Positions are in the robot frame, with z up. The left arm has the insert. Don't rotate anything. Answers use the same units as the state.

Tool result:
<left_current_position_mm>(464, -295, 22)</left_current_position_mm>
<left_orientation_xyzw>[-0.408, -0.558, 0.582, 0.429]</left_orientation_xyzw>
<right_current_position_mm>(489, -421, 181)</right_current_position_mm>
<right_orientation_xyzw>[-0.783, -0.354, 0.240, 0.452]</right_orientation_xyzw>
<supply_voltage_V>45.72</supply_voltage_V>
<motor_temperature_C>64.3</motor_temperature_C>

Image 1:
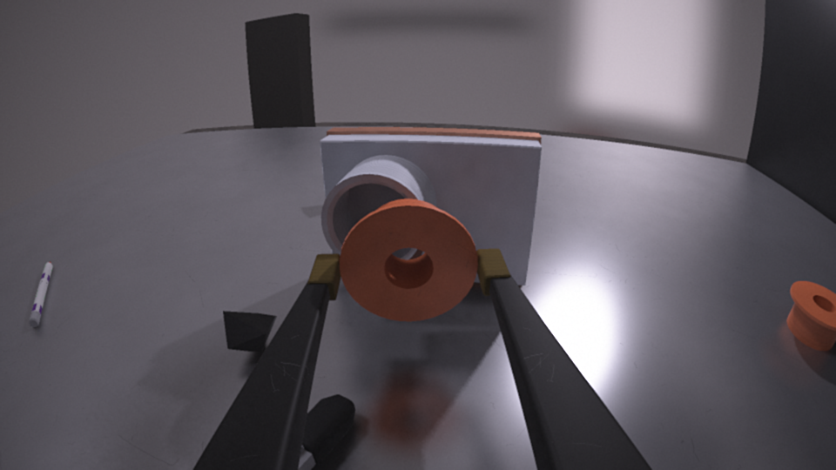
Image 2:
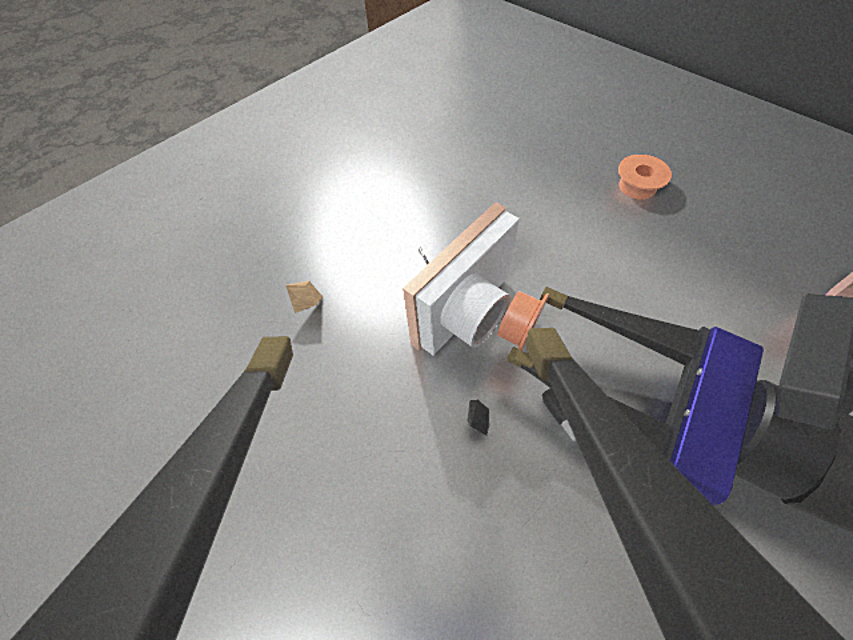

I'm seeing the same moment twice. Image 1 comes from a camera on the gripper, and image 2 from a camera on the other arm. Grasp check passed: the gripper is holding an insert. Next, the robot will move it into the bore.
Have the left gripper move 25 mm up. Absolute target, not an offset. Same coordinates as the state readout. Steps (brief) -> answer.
Now at (464, -295, 22)
Move by (0, 0, 25)
x: 464 + 0 = 464
y: -295 + 0 = -295
z: 22 + 25 = 47
So: (464, -295, 47)

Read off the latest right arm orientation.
[-0.783, -0.354, 0.240, 0.452]
